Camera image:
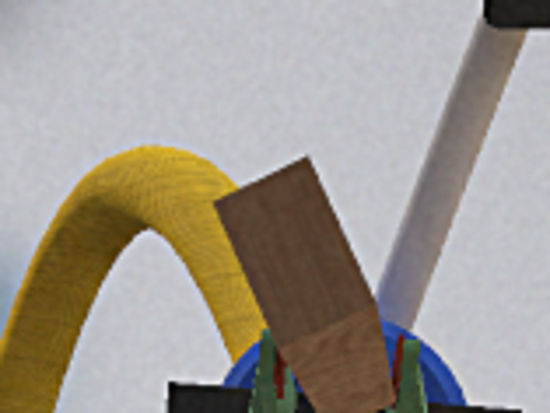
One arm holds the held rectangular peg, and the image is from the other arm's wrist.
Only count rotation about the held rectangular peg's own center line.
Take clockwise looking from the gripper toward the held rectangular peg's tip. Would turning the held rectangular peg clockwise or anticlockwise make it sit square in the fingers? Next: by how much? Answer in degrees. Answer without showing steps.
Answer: 28.9° anticlockwise
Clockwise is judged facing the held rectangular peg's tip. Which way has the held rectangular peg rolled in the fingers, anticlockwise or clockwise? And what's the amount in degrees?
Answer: 28.9° anticlockwise
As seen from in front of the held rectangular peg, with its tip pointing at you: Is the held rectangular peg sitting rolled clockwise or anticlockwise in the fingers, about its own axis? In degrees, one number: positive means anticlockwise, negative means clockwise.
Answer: 28.9
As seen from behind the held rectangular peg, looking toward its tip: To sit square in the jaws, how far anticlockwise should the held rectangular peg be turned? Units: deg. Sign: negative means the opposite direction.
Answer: 28.9
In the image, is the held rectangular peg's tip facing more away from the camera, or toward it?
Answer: toward
